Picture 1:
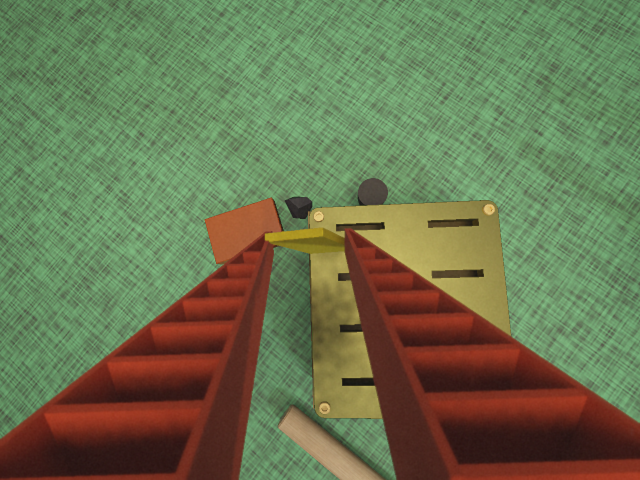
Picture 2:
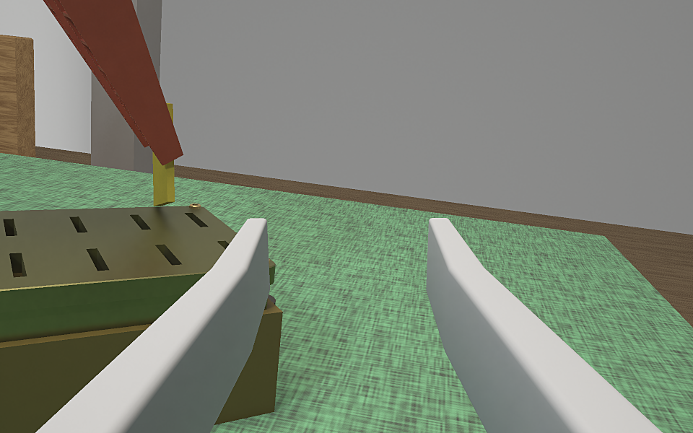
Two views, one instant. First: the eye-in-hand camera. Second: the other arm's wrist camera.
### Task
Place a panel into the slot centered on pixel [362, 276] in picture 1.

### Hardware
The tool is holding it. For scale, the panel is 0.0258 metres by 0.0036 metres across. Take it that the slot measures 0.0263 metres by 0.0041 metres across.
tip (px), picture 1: (332, 248)
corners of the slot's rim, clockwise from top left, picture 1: (337, 273), (387, 271), (387, 279), (338, 280)
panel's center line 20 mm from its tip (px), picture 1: (318, 244)
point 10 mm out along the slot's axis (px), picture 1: (364, 276)
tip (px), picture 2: (163, 204)
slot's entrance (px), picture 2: (140, 221)
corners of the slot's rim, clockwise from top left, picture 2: (129, 214), (138, 214), (151, 229), (142, 229)
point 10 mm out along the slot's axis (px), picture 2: (140, 201)
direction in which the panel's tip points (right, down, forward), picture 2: [0.03, 1.00, -0.06]
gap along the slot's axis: 4.3 mm
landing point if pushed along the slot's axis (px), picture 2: (163, 212)
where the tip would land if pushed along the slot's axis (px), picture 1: (332, 249)

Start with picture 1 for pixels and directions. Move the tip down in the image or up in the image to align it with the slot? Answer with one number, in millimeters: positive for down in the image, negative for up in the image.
+14.5

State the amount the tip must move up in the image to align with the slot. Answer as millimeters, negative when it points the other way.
-14.5

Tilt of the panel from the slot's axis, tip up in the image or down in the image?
down

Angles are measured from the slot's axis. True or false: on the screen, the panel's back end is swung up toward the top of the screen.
True

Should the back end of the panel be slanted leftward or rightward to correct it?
It should be slanted rightward.

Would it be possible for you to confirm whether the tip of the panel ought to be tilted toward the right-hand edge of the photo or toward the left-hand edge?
It ought to be tilted toward the left-hand edge.

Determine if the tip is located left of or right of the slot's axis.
left

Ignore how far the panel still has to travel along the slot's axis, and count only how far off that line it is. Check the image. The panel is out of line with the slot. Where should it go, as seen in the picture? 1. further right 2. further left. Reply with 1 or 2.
1

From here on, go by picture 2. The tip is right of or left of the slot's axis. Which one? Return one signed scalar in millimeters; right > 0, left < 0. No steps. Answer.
+10.7

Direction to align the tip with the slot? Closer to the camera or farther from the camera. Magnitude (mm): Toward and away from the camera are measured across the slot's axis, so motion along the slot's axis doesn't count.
18.4 mm closer

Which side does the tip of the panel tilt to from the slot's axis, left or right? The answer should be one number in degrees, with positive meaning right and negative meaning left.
+2

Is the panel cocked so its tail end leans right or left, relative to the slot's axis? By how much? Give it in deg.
2° left
